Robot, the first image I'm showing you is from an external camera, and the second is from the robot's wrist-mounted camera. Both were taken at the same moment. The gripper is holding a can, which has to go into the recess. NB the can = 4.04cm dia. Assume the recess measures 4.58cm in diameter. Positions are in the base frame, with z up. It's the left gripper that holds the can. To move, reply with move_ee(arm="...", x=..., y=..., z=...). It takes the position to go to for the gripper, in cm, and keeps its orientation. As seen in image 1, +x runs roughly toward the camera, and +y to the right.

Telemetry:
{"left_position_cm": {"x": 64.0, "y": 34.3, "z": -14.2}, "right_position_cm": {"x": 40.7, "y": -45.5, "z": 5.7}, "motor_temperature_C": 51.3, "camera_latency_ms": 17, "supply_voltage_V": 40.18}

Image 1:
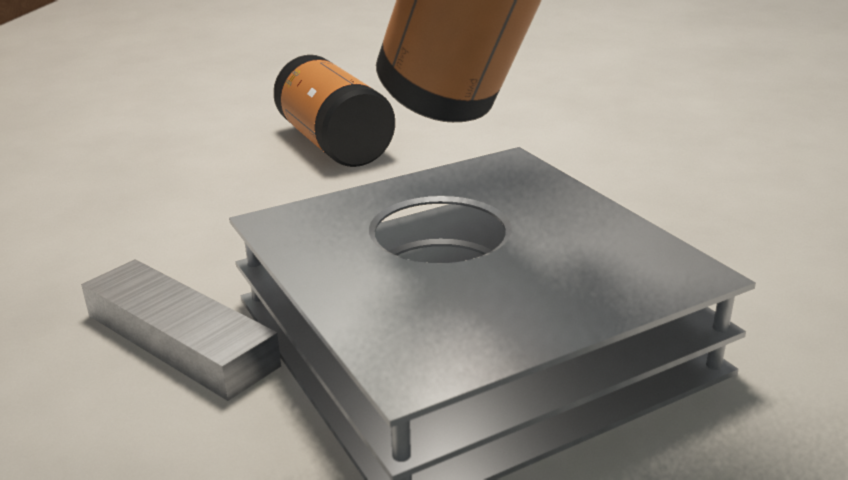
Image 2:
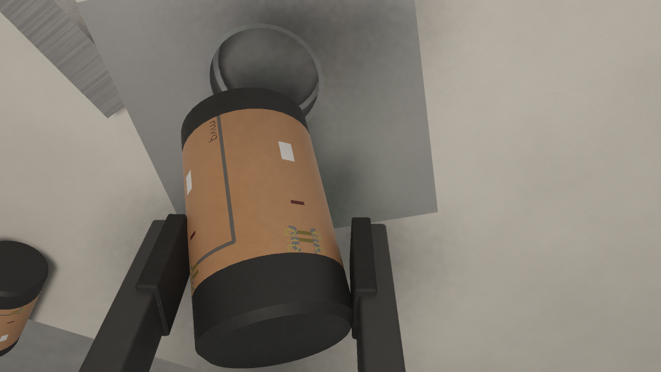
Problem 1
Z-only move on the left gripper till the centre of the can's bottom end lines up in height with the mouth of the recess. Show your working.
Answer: Now at {"x": 64.0, "y": 34.3, "z": -14.2}
Move by {"x": 0.0, "y": 0.0, "z": -5.0}
x: 64.0 + 0.0 = 64.0
y: 34.3 + 0.0 = 34.3
z: -14.2 - 5.0 = -19.2
So: move_ee(arm="left", x=64.0, y=34.3, z=-19.2)

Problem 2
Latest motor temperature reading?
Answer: 51.3 C
